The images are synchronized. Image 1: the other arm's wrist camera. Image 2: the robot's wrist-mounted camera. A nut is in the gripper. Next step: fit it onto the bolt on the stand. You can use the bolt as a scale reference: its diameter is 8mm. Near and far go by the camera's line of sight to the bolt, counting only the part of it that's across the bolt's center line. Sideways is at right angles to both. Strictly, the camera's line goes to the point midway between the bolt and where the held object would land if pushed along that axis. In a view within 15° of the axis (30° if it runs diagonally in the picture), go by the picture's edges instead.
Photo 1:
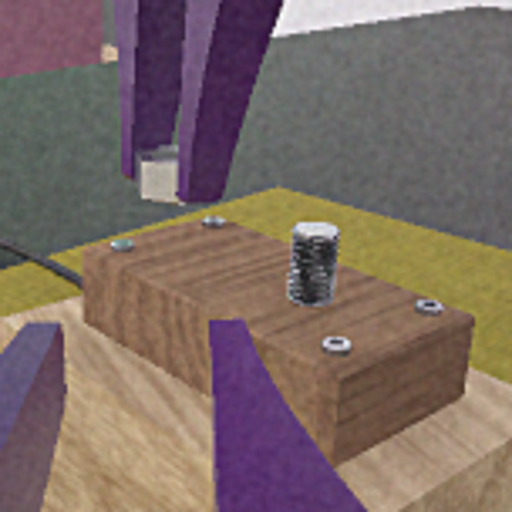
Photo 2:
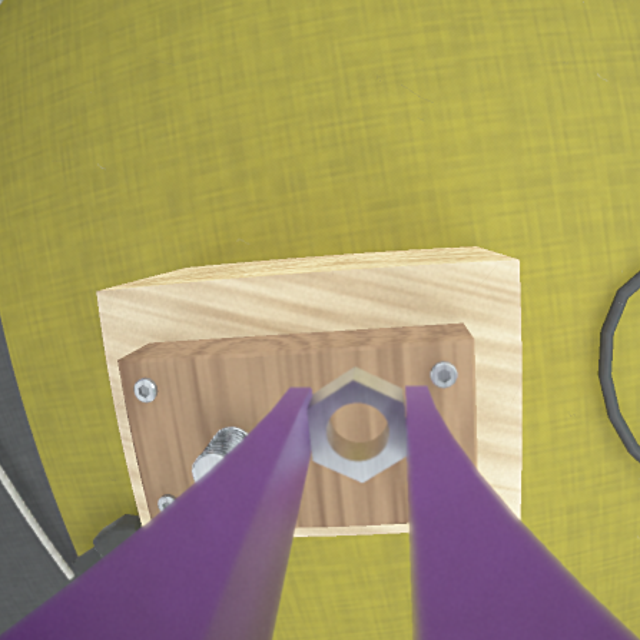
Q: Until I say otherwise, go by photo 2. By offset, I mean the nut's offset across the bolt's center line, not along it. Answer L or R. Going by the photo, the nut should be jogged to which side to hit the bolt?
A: L

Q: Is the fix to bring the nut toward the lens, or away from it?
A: Away from the lens, 21 mm.

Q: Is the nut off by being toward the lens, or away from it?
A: Toward the lens, 21 mm.

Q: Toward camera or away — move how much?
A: 21 mm away from the camera.
